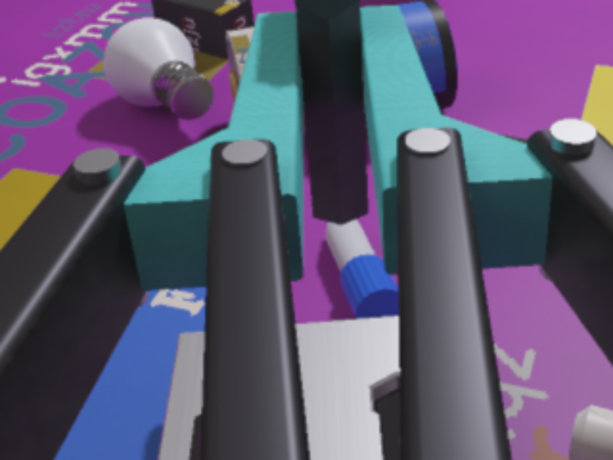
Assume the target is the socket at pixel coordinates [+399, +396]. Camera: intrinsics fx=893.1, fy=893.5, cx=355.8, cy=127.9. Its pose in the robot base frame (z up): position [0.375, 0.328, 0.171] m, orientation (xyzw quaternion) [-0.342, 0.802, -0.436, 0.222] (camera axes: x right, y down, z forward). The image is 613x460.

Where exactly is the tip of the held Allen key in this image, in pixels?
[340, 209]

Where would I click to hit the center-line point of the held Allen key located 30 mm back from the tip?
[329, 34]

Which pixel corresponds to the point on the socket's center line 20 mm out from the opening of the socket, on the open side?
[395, 311]

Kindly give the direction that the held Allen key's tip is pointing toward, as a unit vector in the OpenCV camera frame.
[0.04, 0.85, 0.52]

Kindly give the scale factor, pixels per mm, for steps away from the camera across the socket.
4.5

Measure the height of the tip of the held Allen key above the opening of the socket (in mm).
38.5 mm

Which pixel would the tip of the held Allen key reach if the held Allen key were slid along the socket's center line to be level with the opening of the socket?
[354, 382]

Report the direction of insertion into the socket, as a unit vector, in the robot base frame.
[0.00, 0.00, -1.00]

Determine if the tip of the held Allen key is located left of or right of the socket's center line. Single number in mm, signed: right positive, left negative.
-7.7

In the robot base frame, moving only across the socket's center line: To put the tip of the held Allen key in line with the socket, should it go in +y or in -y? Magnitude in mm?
-y, 3.4 mm

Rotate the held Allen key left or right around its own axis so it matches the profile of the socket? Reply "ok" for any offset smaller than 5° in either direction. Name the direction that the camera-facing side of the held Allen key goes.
ok

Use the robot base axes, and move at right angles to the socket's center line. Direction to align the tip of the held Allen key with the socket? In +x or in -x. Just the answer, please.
-x

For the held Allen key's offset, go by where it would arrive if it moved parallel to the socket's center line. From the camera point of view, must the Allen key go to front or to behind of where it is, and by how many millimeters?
To front, 3.8 mm

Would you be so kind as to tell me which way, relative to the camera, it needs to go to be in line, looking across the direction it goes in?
Toward the camera

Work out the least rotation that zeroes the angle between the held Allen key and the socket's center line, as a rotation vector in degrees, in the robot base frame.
[-1, 1, 0]
